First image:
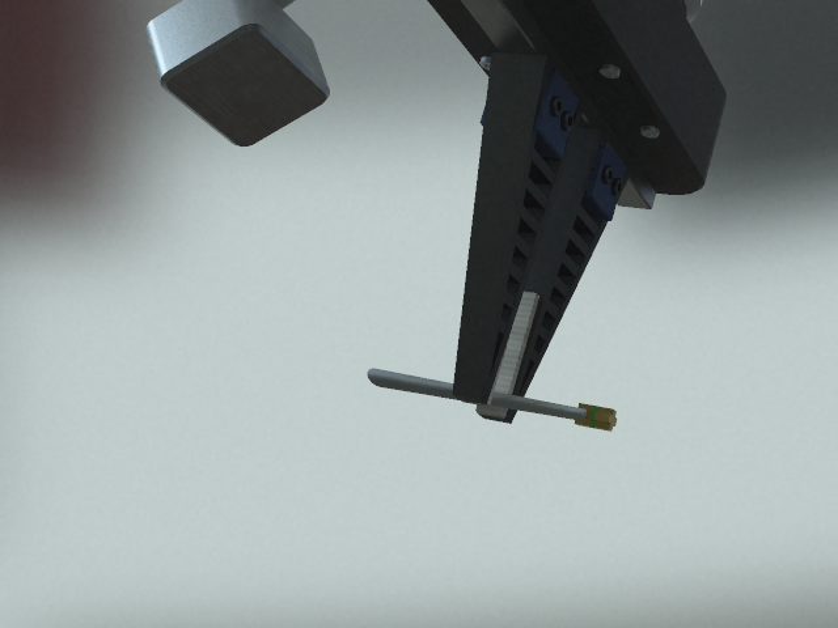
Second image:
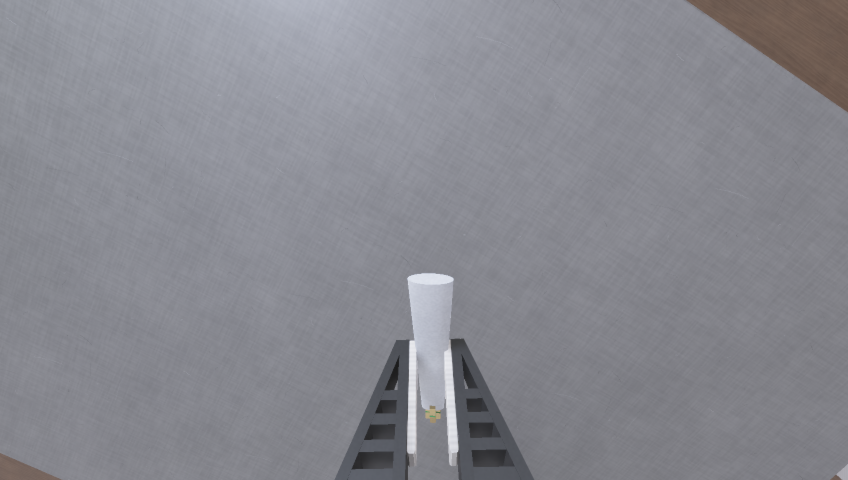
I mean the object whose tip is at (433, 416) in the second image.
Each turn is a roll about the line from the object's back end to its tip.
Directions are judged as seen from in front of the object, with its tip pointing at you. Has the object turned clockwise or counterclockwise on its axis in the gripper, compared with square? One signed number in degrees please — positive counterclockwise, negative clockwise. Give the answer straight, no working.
4
